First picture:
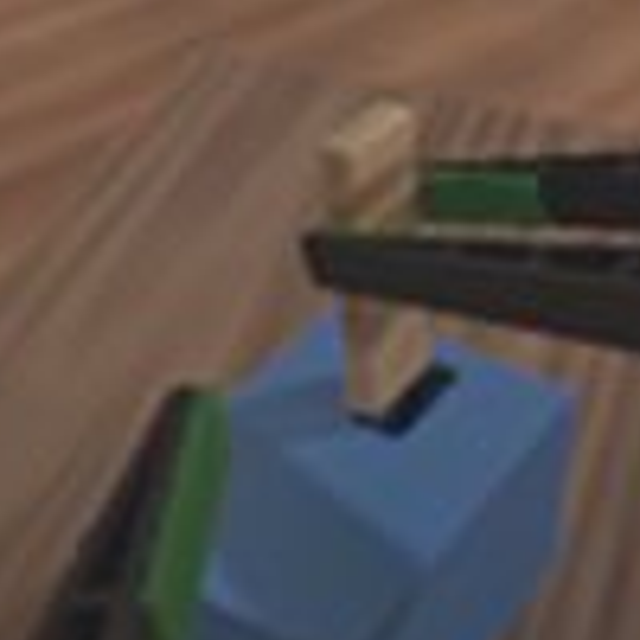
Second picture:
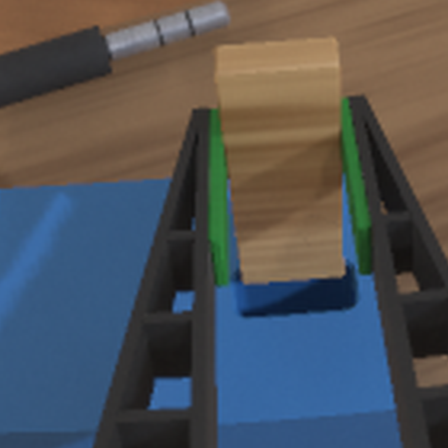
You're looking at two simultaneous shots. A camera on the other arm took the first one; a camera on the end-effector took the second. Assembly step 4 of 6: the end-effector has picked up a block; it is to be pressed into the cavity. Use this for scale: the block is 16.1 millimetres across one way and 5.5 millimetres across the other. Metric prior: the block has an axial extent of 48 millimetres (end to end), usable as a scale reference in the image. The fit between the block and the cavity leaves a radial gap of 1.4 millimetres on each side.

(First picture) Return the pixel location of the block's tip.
(388, 386)
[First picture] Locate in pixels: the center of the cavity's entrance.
(407, 395)
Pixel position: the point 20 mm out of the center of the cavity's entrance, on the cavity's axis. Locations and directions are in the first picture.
(412, 297)
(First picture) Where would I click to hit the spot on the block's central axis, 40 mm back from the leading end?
(370, 170)
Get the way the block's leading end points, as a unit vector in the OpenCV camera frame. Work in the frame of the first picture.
[-0.01, 0.86, 0.51]
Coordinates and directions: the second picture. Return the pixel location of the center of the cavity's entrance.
(294, 288)
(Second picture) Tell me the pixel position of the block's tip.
(292, 268)
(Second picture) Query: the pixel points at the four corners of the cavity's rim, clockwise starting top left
(234, 270), (351, 260), (356, 306), (236, 316)
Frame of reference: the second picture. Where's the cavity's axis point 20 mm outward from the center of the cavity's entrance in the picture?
(289, 225)
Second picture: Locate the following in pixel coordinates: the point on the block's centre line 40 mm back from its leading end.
(278, 95)
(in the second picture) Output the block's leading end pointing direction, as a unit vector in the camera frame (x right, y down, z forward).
[0.03, 0.76, 0.65]
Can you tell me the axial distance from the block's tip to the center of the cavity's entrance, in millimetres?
0 mm
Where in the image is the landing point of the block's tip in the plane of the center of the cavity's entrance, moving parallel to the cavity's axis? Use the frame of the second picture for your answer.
(292, 269)
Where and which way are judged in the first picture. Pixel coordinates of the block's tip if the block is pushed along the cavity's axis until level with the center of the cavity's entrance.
(388, 388)
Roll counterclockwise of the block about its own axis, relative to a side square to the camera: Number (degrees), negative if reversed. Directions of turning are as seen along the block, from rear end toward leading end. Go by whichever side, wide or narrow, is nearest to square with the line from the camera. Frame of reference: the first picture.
-36
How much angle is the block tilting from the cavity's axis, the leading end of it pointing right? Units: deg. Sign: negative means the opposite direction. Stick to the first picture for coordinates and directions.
+6
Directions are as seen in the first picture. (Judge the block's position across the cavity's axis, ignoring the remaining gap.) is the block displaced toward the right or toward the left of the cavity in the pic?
toward the left
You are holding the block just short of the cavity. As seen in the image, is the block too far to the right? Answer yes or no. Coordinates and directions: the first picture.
No
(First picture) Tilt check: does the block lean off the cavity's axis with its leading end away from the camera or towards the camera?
Towards
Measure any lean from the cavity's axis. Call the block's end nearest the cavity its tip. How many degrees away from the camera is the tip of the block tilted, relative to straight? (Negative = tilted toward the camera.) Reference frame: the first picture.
-4°
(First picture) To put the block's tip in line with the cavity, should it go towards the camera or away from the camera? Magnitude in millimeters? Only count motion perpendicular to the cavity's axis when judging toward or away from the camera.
Towards, 2 mm
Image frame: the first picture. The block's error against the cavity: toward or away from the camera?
Away
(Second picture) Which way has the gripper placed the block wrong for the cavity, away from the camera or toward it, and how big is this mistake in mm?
Away from the camera, 4 mm.
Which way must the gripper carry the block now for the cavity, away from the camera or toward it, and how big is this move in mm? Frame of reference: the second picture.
Toward the camera, 4 mm.
